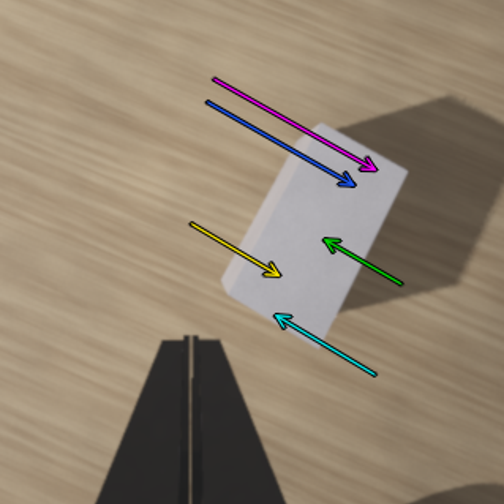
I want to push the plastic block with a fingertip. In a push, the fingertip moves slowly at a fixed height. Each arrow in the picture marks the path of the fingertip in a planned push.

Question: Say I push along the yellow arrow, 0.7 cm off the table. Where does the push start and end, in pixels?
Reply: From (191, 223) to (278, 275)

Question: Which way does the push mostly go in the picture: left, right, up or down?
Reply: right

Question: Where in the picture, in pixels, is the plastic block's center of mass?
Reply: (306, 230)

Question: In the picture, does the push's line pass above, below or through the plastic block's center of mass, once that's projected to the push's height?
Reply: Below it

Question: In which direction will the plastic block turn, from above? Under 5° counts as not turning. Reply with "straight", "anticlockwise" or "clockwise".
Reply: anticlockwise
